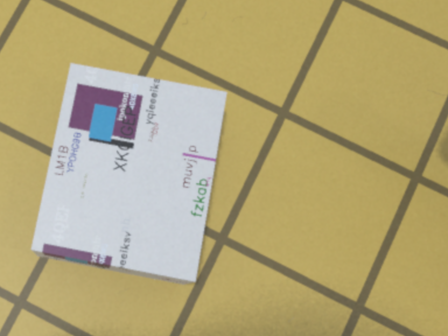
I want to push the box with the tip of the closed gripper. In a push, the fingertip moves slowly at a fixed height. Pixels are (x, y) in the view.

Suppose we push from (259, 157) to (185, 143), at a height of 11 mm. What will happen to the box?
It slides, and turns counterclockwise by about 15° (seen from above).
